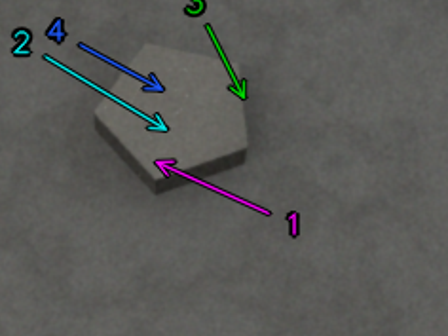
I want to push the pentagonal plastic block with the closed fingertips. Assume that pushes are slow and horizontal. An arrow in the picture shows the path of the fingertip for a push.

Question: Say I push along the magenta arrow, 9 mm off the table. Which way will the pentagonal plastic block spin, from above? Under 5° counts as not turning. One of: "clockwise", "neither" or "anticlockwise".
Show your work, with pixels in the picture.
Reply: The push goes from (268, 213) to (157, 162).
In the picture, it goes mostly left.
The center of mass is at (175, 116).
The push's line passes below the center of mass.
Pushing left, below the center of mass, turns it clockwise.
Answer: clockwise
